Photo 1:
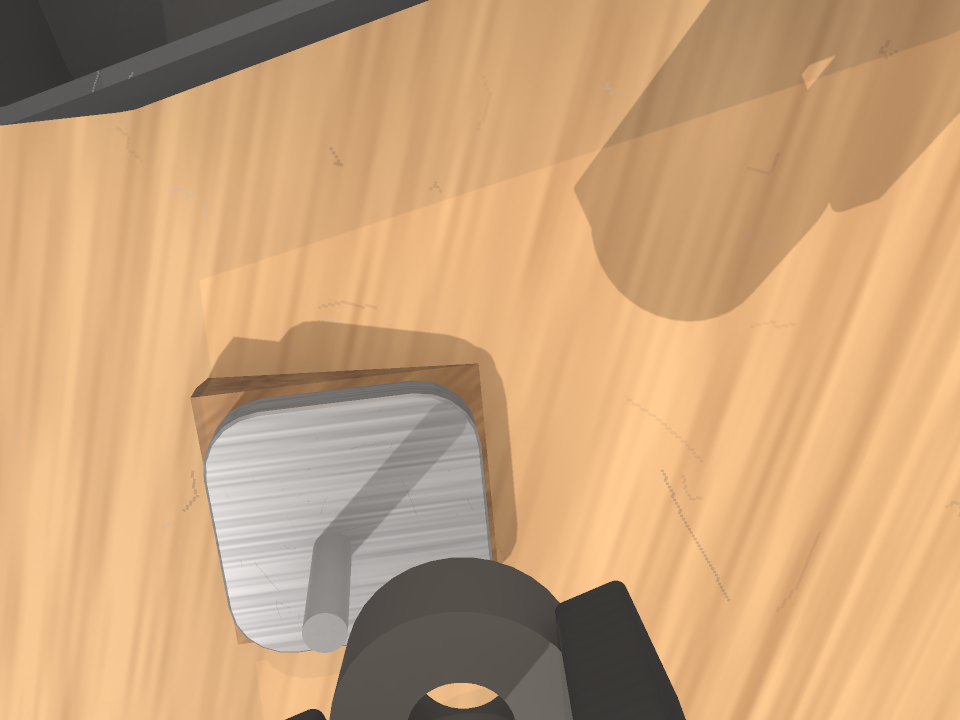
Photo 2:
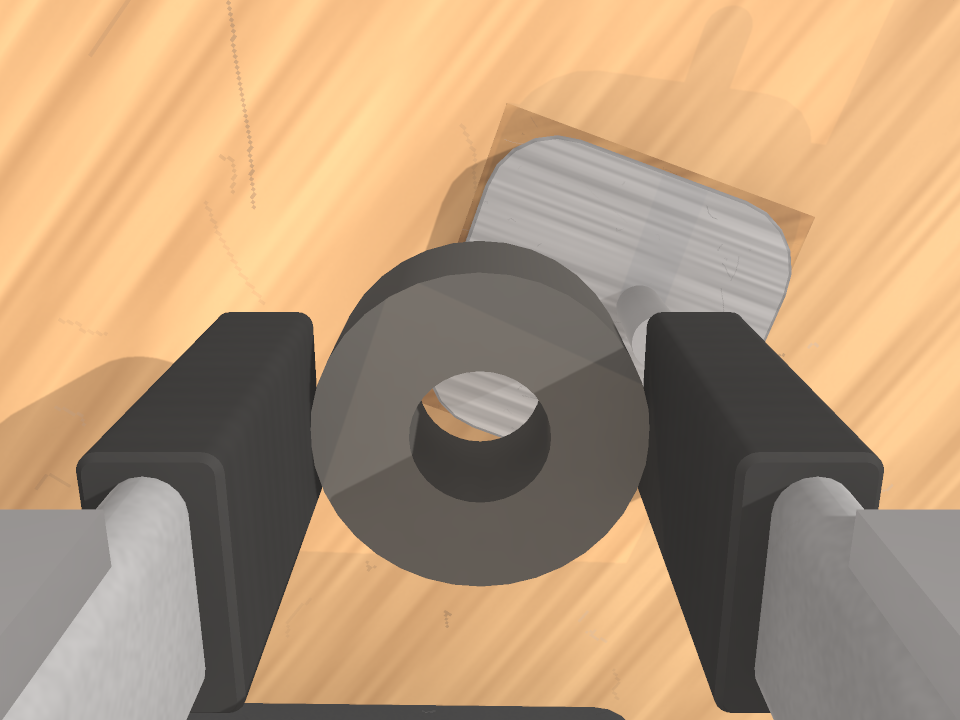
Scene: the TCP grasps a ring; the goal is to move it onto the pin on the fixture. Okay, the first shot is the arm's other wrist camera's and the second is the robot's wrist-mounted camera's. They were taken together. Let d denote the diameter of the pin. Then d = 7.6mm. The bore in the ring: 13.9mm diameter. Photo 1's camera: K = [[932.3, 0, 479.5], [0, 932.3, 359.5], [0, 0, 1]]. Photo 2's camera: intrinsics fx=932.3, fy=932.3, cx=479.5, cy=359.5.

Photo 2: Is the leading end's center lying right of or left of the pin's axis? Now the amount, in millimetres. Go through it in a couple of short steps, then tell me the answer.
Leading end at (480, 384), pin at (659, 343)
Gap along the axis ≈ 25.3 mm
Pushed straight on, it lands at (492, 340)
Its miss has a component of 167.5 px left
Scale that way ≈ 7.21 px/mm
Offset = 167.5 / 7.21 = 23.2 mm
Answer: left, 23.2 mm
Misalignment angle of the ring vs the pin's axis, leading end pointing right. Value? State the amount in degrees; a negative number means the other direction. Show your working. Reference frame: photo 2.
Leading end at (480, 384)
10 mm back along its center line: (480, 417)
If it were straight, that would be at (473, 408)
The difference has a component of 6.5 px right
At about 9.64 px/mm, that's 6.5 / 9.64 = 0.7 mm
Its tail end leans asin(0.7 / 10) = 4° that way, so its leading end points left
Answer: -4
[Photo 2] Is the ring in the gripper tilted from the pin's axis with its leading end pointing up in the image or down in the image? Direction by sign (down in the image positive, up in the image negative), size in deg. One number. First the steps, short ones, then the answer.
Leading end at (480, 384)
10 mm back along its center line: (480, 417)
If it were straight, that would be at (473, 408)
The difference has a component of 9.1 px down in the image
At about 9.3 px/mm, that's 9.1 / 9.3 = 1.0 mm
Its tail end leans asin(1.0 / 10) = 6° that way, so its leading end points up in the image
Answer: -6
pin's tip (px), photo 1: (324, 633)
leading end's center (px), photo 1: (463, 664)
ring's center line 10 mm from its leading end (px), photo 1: (462, 706)
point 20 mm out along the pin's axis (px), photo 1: (317, 709)
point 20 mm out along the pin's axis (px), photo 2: (680, 377)
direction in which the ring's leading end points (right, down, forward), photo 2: [0.00, -0.32, 0.95]
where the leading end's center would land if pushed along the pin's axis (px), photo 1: (449, 574)
